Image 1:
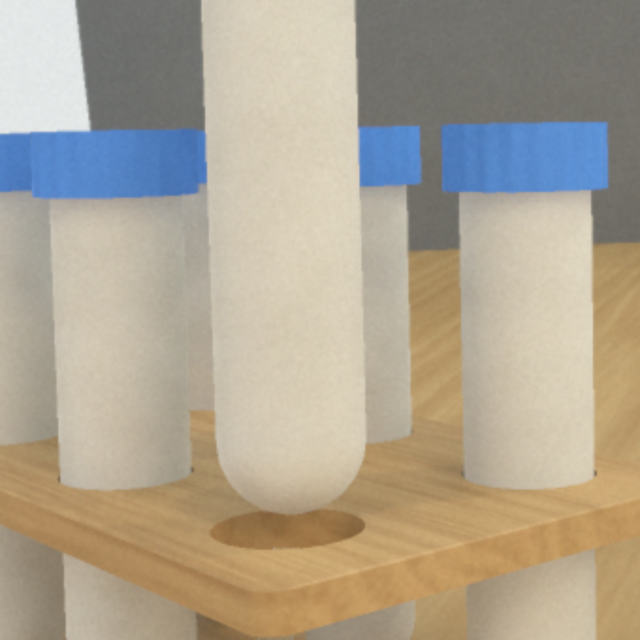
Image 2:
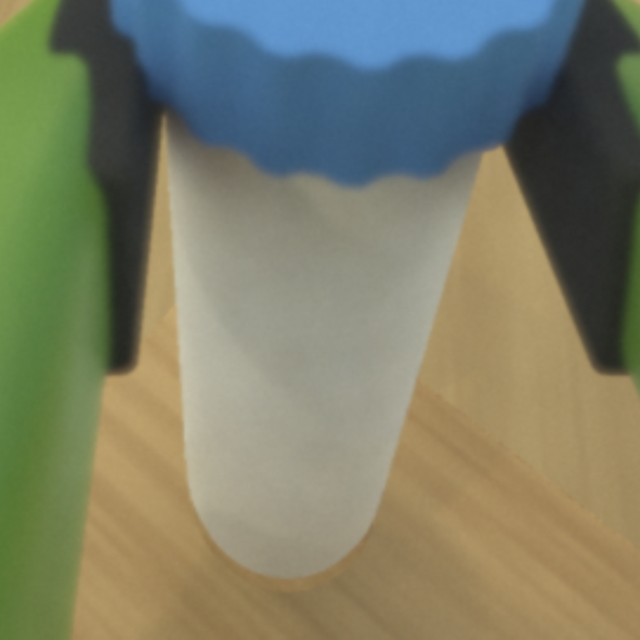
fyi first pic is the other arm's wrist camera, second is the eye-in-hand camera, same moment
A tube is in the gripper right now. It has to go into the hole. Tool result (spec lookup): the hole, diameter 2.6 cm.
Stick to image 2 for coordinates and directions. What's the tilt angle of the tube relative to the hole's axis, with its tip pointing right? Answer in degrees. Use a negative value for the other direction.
-0.3
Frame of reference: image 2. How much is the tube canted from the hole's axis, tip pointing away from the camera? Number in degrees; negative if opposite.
+0.2
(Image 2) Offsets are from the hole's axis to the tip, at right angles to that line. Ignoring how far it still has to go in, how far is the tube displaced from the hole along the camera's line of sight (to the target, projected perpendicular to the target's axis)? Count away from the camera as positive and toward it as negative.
-2 mm
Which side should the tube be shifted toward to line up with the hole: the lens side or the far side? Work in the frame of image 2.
the far side
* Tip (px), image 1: x=293, y=510
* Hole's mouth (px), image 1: x=288, y=527
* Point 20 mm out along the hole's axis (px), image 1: x=284, y=409
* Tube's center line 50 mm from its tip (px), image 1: x=284, y=214
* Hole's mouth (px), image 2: x=283, y=479
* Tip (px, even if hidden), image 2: x=281, y=490
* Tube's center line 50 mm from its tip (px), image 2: x=298, y=334
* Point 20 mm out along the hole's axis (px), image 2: x=289, y=425
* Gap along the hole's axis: 2 mm
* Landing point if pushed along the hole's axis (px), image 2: x=281, y=496
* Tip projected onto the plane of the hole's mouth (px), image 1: x=294, y=524
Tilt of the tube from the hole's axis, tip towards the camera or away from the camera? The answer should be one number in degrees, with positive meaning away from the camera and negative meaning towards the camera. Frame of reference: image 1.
-0.3
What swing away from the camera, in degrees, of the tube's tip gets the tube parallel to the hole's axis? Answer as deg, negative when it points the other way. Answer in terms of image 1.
+0.3
